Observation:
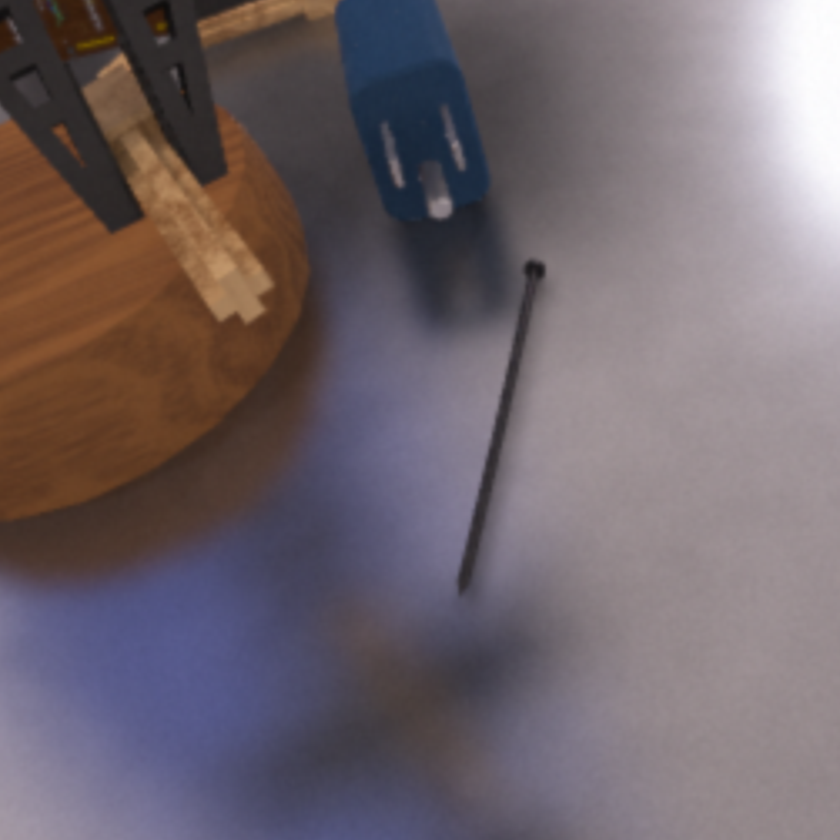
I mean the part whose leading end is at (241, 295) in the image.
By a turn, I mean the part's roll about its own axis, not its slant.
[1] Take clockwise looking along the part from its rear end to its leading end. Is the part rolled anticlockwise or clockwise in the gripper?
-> Clockwise
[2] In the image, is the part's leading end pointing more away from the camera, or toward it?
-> Toward
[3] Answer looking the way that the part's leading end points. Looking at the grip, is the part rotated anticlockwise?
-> No
